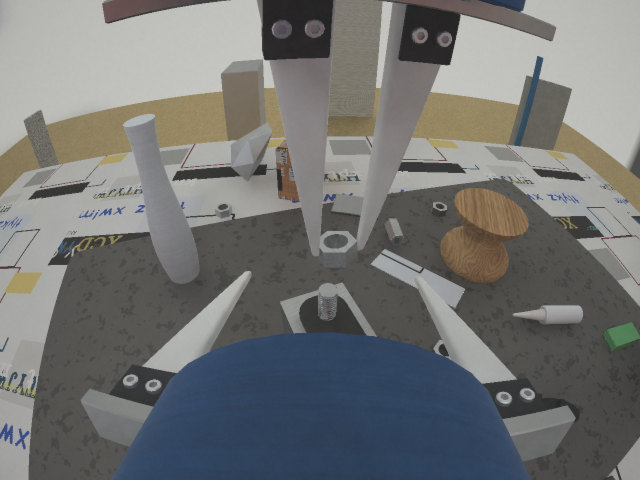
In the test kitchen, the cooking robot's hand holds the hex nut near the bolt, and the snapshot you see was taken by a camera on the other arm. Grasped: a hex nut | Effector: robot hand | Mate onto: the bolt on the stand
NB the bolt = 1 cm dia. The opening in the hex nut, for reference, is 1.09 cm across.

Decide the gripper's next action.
Tilt the hex nut's rear end 7° right and 5° to the near side, pivoting on its bottom. Move the hex nut 3 mm left and 1 mm to the near side. Then slide it straight on.
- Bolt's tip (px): [328, 289]
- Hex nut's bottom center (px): [336, 256]
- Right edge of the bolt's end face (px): [337, 290]
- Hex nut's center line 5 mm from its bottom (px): [336, 247]
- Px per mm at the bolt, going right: 2.0
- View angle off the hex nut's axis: 52°
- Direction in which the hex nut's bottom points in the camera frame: [0.08, 0.81, 0.58]
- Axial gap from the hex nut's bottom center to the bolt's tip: 22 mm
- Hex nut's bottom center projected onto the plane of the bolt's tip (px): [334, 288]
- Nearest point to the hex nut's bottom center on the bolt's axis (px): [329, 258]
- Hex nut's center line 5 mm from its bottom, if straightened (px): [337, 248]
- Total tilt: 8°
